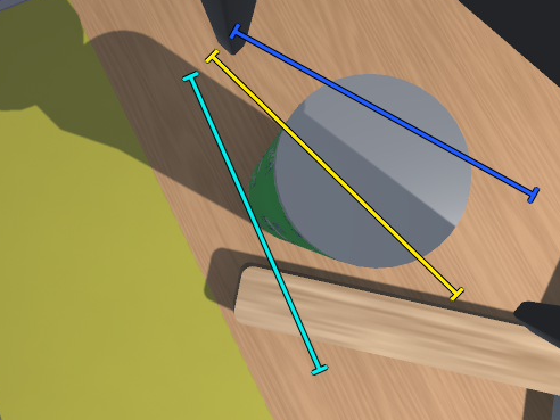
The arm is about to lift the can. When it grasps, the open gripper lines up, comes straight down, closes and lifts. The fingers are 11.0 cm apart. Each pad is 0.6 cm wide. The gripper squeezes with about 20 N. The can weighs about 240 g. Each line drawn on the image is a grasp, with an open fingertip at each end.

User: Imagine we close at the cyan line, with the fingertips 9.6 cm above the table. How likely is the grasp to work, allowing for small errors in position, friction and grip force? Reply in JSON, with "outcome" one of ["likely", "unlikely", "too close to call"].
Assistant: {"outcome": "unlikely"}
